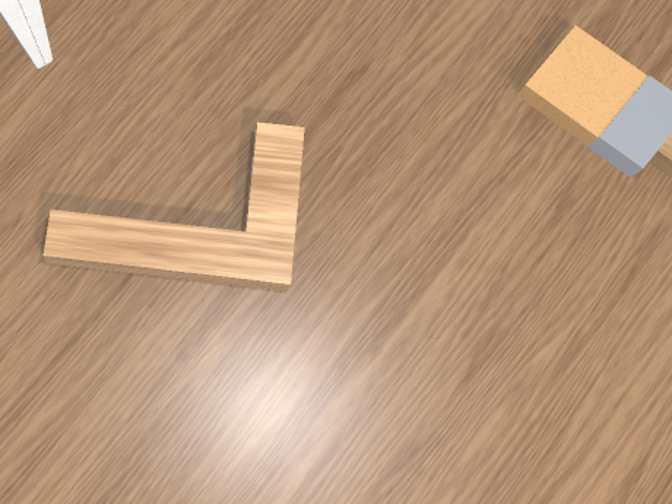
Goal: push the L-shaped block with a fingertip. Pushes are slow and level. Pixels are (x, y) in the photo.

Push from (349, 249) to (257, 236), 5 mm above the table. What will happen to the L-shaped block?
It slides along with almost no turn.
